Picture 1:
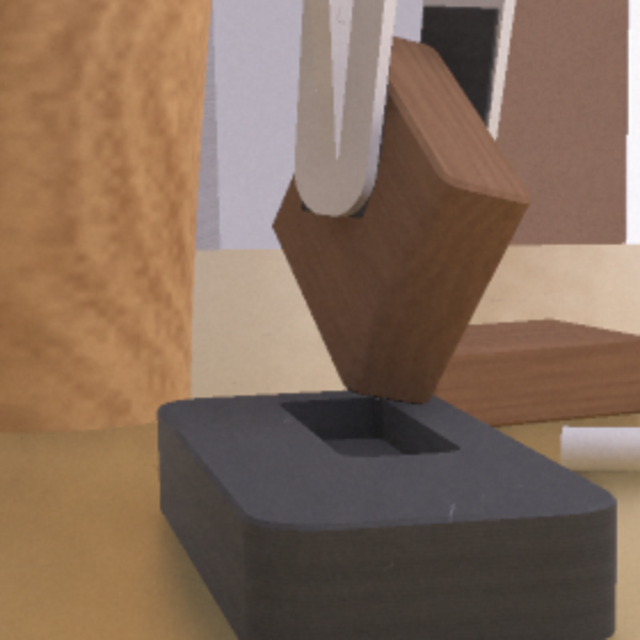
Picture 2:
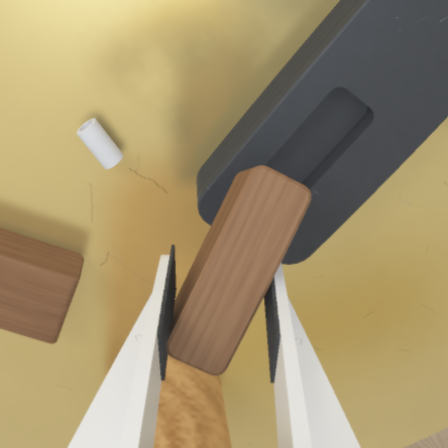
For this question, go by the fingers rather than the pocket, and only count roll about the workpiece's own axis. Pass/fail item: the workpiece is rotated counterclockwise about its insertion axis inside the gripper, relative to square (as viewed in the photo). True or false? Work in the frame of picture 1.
False
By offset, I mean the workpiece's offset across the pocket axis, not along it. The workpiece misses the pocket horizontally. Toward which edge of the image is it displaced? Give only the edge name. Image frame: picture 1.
left
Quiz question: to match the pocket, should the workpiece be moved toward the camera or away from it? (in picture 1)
Toward it
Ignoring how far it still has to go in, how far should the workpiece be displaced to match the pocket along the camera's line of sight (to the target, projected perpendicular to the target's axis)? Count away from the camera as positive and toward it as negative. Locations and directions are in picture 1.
-31 mm
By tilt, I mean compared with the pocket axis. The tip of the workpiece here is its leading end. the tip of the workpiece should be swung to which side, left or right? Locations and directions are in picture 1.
right
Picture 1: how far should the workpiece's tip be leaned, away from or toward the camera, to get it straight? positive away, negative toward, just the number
-23°
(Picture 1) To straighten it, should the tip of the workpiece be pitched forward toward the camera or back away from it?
The tip should be pitched forward toward the camera.
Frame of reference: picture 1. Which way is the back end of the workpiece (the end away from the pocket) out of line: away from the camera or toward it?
Toward it
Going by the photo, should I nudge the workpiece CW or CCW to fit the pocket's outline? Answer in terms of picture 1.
Nudge it 8° CW.
